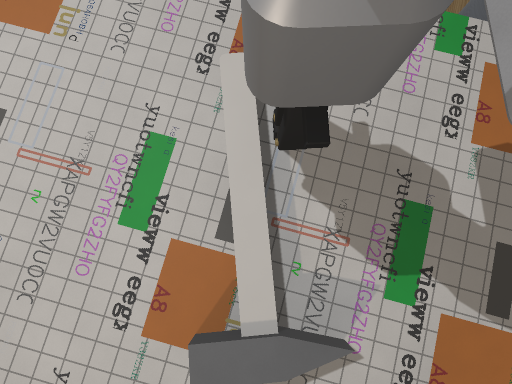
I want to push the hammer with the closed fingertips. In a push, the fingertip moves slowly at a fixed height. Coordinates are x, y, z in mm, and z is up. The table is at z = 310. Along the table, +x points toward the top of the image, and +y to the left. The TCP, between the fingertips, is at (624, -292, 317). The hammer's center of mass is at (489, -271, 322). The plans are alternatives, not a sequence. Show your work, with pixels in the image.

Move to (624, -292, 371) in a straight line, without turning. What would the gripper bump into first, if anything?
Path of the gripper's tip: (284, 128) to (293, 94)
Height above the table: 7 mm to 61 mm
Nothing is in the way.
Answer: Nothing

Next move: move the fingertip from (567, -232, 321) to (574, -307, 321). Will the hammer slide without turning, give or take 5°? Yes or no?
Center of mass: (255, 333)
Path: (196, 209) to (309, 199)
Looking along the push, its line passes 81 mm left of the center of mass.
Pushing on the left turns it clockwise.
Answer: No

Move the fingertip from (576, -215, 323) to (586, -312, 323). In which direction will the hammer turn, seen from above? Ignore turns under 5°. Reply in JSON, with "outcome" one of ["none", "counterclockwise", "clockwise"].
Center of mass: (255, 333)
Path: (170, 194) to (316, 180)
Looking along the push, its line passes 92 mm left of the center of mass.
Pushing on the left turns it clockwise.
Answer: {"outcome": "clockwise"}

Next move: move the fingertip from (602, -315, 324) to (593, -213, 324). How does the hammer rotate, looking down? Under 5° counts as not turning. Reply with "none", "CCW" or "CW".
Center of mass: (255, 333)
Path: (320, 156) to (167, 170)
Looking along the push, its line passes 109 mm right of the center of mass.
Pushing on the right turns it counterclockwise.
Answer: CCW

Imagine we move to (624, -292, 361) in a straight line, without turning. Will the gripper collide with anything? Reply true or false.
Path of the gripper's tip: (284, 128) to (291, 101)
Height above the table: 7 mm to 51 mm
Nothing is in the way.
Answer: false

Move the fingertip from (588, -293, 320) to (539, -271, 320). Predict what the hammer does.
Center of mass: (255, 333)
Path: (287, 178) to (254, 252)
Looking along the push, its line passes 20 mm right of the center of mass.
Pushing on the right turns it counterclockwise.
Answer: It slides, and turns counterclockwise by about 15° (seen from above).

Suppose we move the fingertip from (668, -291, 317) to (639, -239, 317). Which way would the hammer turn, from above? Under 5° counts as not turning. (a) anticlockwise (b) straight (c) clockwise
Center of mass: (255, 333)
Path: (282, 70) to (209, 109)
Looking along the push, its line passes 146 mm right of the center of mass.
Pushing on the right turns it counterclockwise.
Answer: a

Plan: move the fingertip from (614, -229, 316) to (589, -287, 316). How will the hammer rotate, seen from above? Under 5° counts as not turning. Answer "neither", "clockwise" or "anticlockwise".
Center of mass: (255, 333)
Path: (194, 143) to (278, 177)
Looking along the push, its line passes 99 mm left of the center of mass.
Pushing on the left turns it clockwise.
Answer: clockwise
